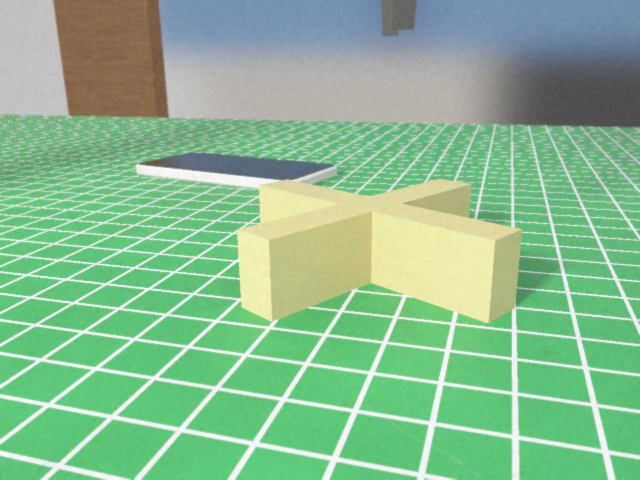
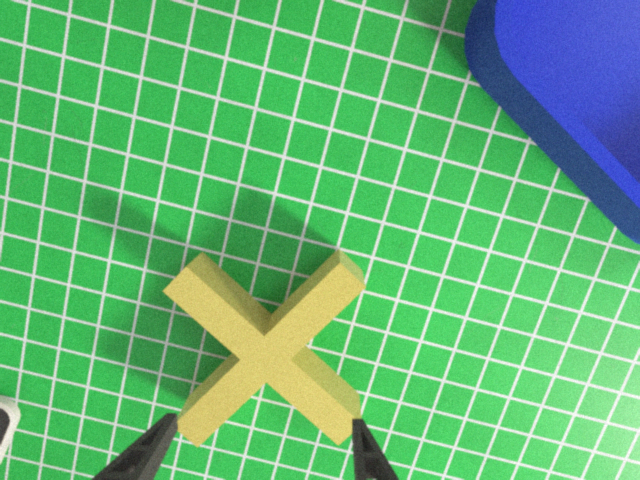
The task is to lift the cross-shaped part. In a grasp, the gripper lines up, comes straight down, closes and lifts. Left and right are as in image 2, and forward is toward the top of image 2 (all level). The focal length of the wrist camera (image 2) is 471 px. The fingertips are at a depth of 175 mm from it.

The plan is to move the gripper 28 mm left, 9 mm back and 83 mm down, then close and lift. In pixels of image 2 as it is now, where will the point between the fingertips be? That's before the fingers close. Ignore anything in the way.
(234, 347)

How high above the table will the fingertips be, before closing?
15 mm

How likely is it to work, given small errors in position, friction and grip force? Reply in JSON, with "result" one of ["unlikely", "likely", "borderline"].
{"result": "unlikely"}

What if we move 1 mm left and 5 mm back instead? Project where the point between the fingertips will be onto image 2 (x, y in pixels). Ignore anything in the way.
(261, 435)
